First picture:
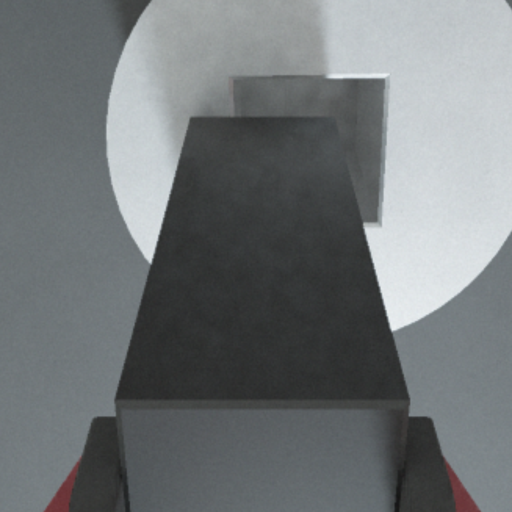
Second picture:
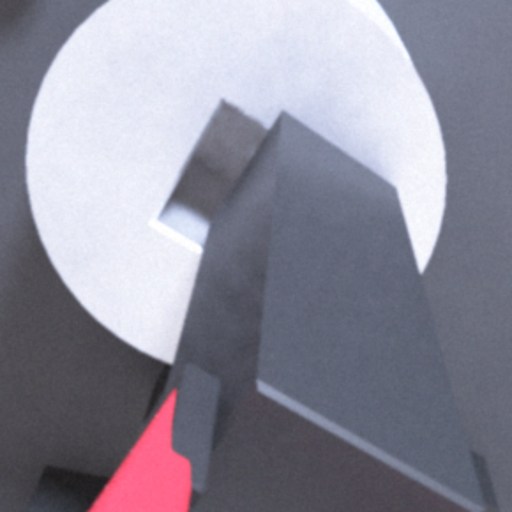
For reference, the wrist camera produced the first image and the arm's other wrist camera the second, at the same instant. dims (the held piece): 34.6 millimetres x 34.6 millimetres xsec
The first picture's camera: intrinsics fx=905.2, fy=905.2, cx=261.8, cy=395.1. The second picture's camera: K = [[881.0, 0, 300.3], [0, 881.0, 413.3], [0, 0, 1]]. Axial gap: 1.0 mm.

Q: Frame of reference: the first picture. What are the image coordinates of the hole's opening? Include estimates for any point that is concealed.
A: [308, 155]
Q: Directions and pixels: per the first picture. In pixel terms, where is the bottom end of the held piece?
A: [262, 185]
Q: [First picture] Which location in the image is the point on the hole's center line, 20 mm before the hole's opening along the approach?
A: [312, 180]
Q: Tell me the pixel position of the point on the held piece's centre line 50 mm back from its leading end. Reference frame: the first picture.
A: [262, 263]
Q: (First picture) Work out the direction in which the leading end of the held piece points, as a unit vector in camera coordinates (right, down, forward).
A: [0.00, -0.52, 0.86]
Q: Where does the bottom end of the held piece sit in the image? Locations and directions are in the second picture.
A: [302, 204]
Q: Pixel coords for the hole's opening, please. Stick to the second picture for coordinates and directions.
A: [249, 202]
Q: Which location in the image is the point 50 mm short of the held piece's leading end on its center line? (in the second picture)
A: [301, 284]
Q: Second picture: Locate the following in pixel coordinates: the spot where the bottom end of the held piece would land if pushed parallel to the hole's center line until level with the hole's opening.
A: [302, 203]
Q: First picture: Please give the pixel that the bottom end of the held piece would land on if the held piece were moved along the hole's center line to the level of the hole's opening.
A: [262, 184]
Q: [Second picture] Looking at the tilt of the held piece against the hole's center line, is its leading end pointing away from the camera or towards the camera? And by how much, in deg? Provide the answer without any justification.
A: 0°
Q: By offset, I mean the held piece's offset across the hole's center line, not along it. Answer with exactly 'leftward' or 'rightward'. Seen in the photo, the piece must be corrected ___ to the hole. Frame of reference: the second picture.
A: leftward
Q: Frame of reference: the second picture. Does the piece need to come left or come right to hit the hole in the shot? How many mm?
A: Left, 14 mm
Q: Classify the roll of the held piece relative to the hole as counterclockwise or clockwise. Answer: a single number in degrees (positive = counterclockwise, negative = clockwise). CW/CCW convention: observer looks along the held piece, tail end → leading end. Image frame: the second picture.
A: -1
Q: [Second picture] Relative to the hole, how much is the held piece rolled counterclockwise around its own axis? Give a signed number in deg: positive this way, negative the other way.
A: -1
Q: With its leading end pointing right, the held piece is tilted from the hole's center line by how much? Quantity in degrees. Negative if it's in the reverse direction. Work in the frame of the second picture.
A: 0
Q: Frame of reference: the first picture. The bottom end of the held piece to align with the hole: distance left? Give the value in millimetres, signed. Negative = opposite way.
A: -12
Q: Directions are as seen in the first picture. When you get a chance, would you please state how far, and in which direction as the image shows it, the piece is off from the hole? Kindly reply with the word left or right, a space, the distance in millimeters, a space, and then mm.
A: left 12 mm
